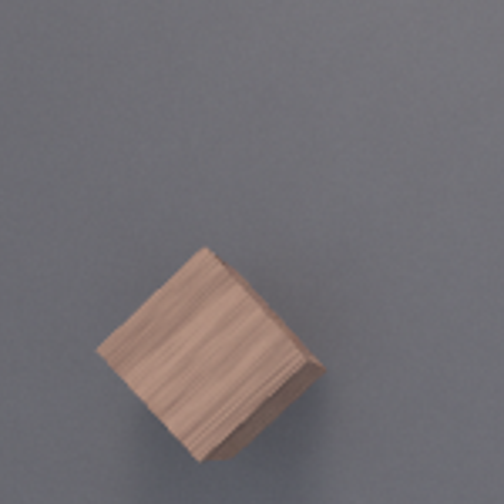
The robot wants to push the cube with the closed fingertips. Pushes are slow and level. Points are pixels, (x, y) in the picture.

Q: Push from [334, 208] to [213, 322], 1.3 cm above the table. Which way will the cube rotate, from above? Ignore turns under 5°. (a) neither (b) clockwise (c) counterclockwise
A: c
